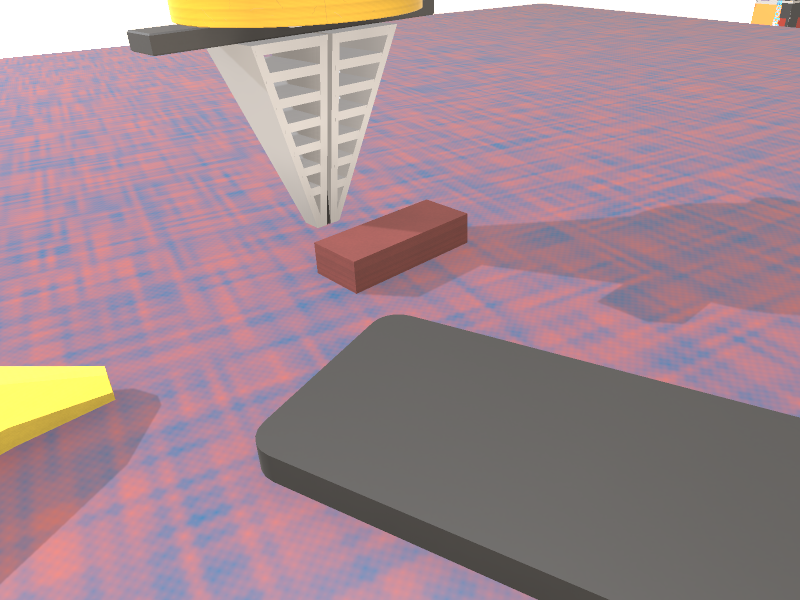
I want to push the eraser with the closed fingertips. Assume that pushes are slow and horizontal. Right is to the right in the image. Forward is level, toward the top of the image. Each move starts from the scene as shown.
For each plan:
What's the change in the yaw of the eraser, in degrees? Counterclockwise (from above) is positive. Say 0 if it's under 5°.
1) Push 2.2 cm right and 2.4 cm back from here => 17
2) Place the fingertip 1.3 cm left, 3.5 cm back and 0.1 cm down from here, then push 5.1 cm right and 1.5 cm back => 28
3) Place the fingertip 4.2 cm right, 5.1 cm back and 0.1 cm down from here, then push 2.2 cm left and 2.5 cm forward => -25
